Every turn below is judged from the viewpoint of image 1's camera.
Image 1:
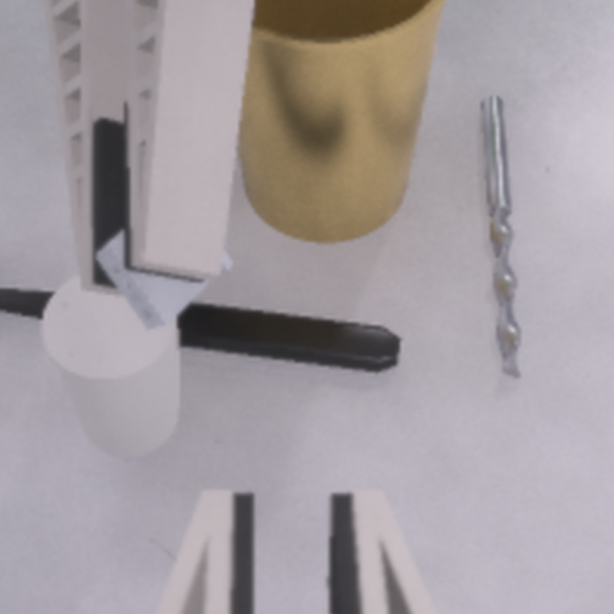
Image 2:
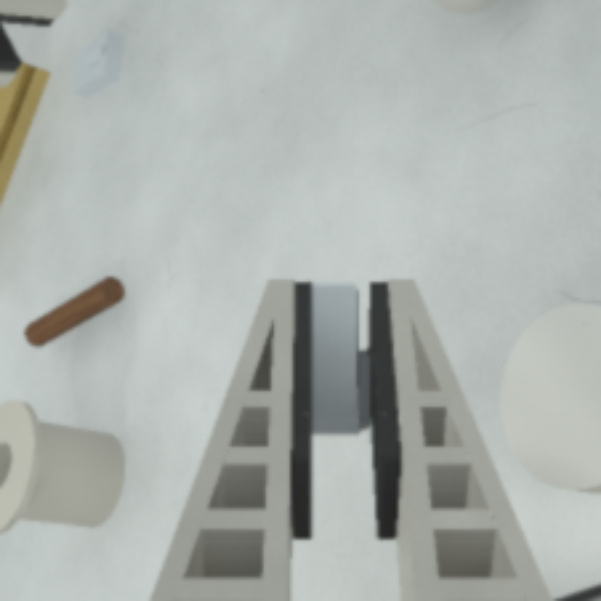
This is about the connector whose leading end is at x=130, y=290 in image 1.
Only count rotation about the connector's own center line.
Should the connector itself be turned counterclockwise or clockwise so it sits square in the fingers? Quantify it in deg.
counterclockwise, 4 degrees
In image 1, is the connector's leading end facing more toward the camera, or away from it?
toward
